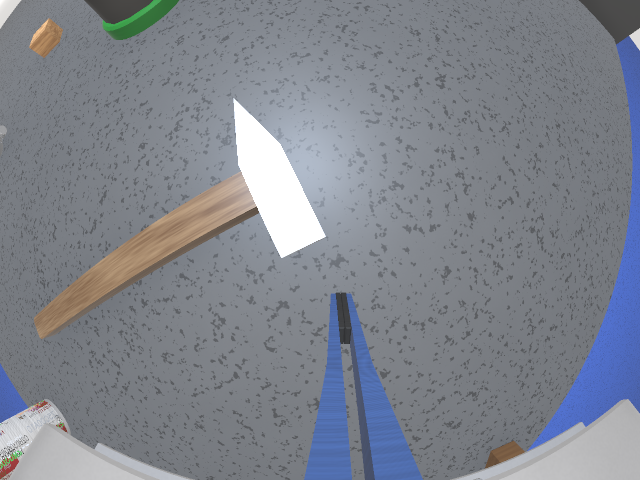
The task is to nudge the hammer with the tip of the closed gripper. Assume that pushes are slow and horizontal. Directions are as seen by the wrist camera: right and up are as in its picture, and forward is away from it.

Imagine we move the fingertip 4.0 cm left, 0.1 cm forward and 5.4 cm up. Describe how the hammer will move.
It slides, and turns counterclockwise by about 10° (seen from above).

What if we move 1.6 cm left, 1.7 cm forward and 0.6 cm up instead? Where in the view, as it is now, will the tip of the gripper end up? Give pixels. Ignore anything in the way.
[308, 282]
